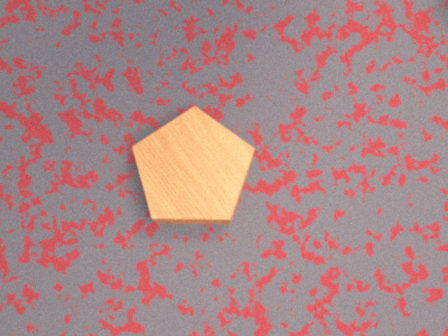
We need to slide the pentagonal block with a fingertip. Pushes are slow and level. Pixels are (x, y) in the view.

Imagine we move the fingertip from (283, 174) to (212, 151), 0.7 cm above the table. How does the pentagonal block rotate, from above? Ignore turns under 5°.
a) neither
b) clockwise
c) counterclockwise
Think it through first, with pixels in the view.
In the view, it goes mostly left.
The center of mass is at (194, 171).
The push's line passes above the center of mass.
Pushing left, above the center of mass, turns it counterclockwise.
Answer: c
